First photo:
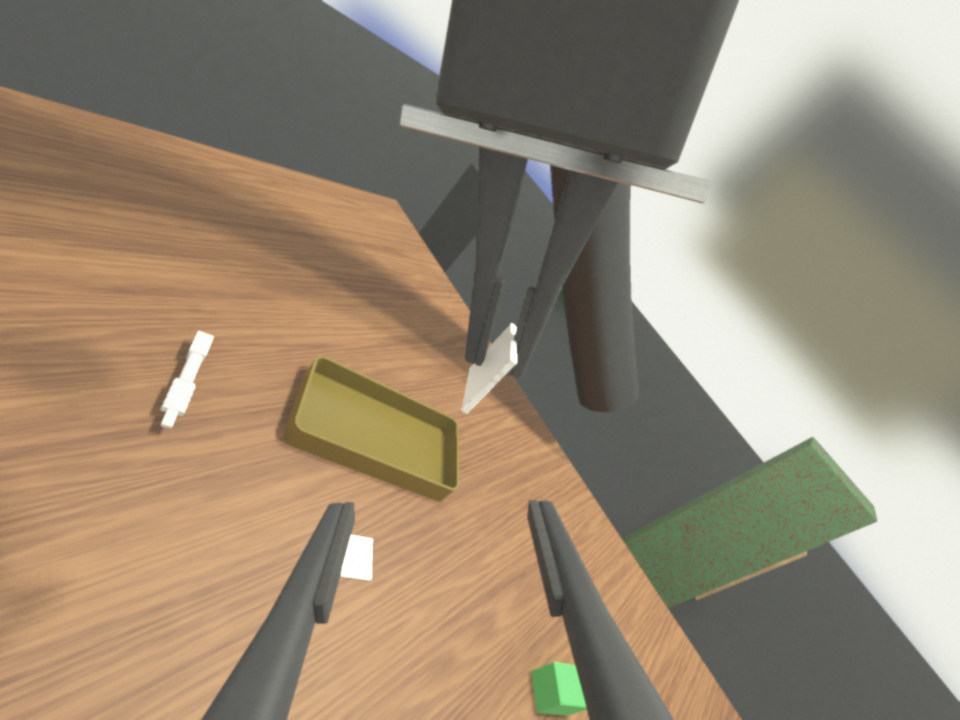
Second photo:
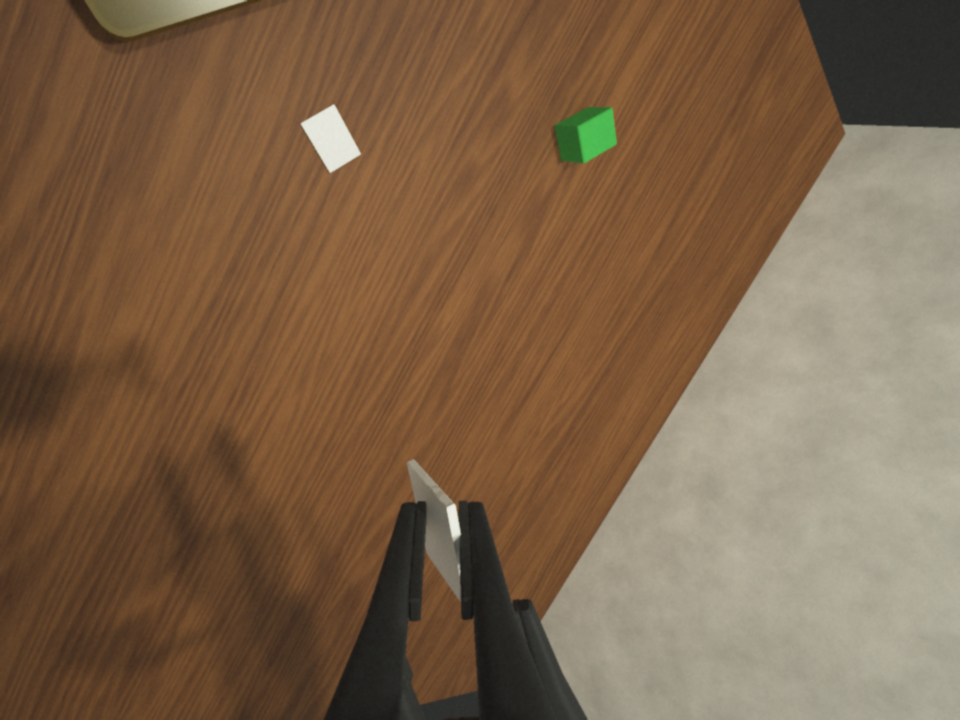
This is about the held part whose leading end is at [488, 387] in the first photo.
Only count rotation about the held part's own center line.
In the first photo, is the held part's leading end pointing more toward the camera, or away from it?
toward

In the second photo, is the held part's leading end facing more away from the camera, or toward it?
away

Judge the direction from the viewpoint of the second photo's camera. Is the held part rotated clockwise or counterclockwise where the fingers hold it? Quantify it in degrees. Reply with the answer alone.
counterclockwise, 27°
